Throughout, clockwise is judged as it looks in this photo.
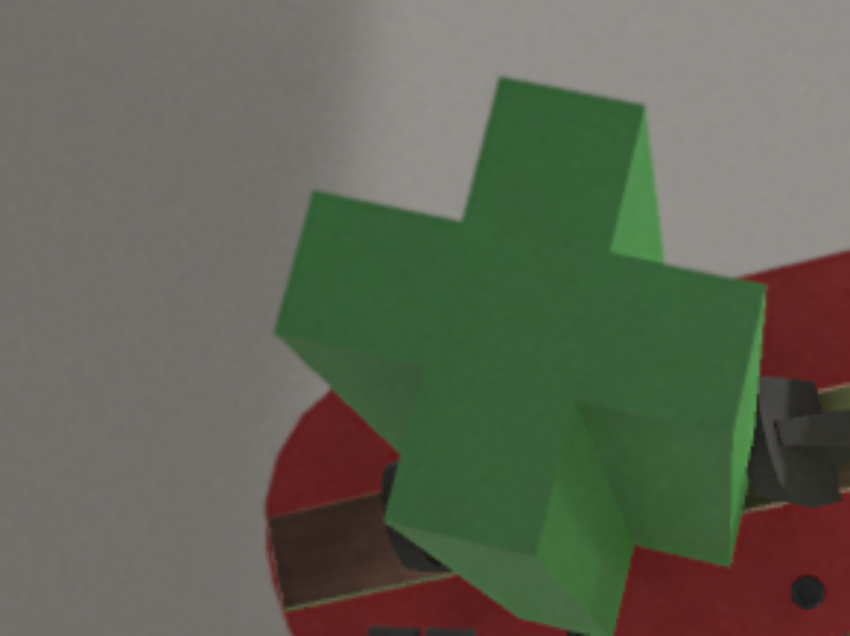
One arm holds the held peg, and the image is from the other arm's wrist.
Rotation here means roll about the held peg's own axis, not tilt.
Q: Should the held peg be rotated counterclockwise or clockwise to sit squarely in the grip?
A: Counterclockwise
